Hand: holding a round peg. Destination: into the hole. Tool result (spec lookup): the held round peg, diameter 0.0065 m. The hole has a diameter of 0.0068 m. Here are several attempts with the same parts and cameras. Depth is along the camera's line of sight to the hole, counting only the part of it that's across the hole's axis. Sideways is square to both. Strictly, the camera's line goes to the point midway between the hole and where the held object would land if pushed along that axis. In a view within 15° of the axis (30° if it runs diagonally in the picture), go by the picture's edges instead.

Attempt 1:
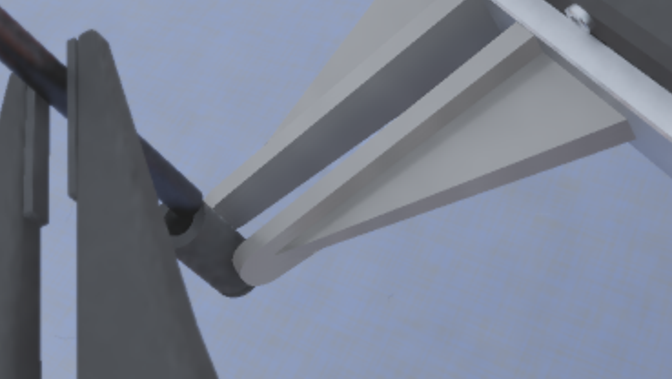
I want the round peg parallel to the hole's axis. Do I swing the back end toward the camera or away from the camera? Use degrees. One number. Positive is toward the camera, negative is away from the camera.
0
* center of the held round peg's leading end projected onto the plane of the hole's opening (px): [188, 203]

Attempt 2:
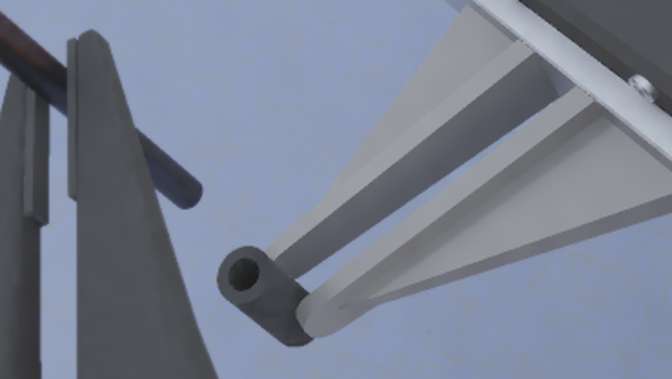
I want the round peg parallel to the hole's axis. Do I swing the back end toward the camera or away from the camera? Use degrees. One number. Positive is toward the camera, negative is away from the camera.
-2
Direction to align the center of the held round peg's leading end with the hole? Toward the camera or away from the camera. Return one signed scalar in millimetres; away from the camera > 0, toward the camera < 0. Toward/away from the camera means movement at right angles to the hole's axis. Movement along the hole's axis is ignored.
-8
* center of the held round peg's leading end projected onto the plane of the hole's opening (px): [232, 232]

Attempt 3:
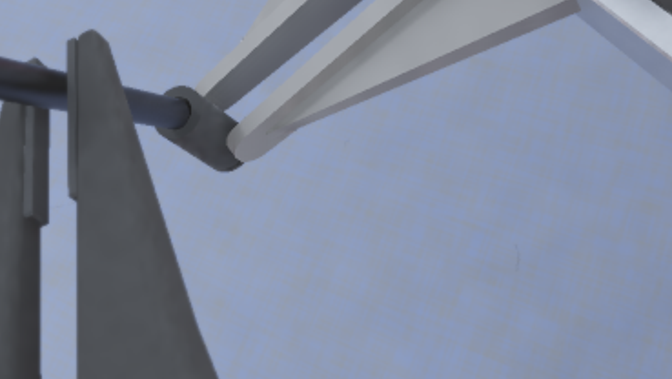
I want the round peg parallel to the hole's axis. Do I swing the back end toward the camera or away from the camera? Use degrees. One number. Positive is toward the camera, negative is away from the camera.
-13
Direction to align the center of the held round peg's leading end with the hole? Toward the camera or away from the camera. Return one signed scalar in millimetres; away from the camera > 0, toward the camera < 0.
1
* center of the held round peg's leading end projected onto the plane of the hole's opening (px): [179, 117]

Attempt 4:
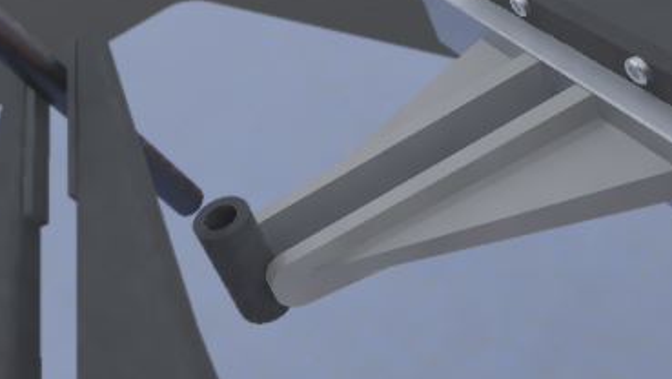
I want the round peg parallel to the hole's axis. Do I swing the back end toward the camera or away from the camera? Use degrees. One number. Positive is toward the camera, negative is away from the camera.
-15
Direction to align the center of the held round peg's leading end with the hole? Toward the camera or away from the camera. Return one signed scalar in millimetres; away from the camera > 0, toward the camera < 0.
0
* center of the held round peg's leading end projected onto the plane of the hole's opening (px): [203, 227]

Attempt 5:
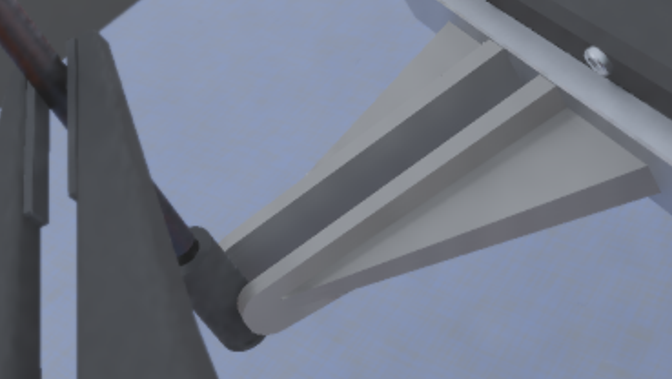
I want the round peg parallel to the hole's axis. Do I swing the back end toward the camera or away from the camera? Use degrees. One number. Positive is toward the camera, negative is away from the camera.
-1
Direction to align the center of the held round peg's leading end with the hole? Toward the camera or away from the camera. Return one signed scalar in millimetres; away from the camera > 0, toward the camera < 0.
3
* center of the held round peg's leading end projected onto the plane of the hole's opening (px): [192, 259]
